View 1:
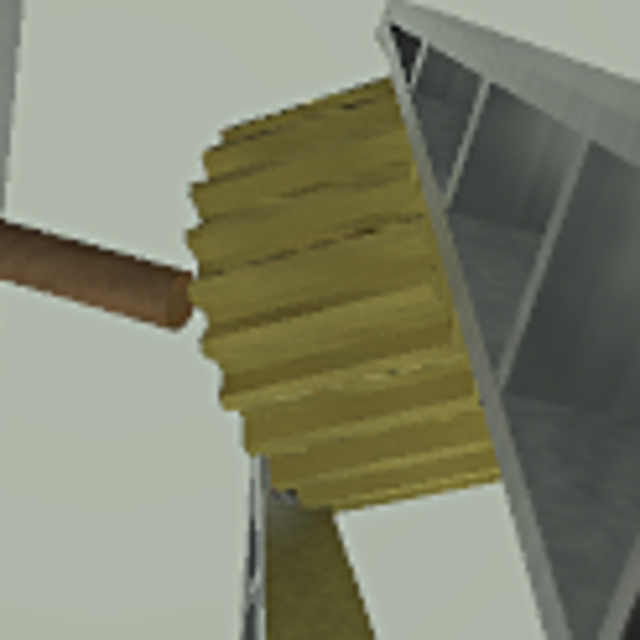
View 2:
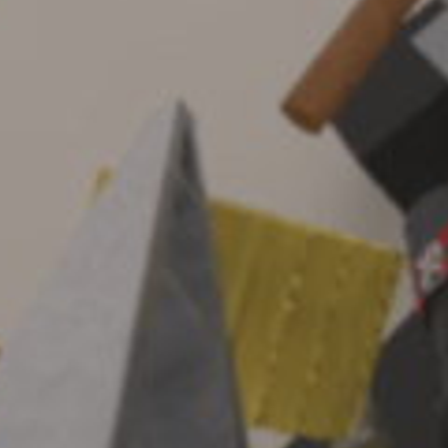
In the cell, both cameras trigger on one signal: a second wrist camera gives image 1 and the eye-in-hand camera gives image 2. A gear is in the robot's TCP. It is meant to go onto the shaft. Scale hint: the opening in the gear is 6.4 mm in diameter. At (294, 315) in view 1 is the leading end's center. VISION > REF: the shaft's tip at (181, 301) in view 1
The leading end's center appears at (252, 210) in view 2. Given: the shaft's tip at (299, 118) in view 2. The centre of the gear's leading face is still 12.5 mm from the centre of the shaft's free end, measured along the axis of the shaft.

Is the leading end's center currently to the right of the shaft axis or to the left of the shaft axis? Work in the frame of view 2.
Right
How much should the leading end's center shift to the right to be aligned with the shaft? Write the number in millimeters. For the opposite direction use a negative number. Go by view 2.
-2.1
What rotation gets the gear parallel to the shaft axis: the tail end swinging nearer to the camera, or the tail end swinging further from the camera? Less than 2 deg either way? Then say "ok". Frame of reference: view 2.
Nearer
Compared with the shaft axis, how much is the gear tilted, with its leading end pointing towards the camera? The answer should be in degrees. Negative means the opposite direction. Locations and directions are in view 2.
+17.0
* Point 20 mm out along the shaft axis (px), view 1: (367, 354)
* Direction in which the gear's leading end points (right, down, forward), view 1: [-0.82, 0.25, 0.52]
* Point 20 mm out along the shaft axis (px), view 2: (200, 248)
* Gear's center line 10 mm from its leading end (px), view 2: (229, 292)
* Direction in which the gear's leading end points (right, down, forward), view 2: [0.27, -0.96, 0.04]
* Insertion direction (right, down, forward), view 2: [0.60, -0.75, 0.30]
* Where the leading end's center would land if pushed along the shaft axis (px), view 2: (313, 130)
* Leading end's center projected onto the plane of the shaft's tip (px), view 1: (180, 283)
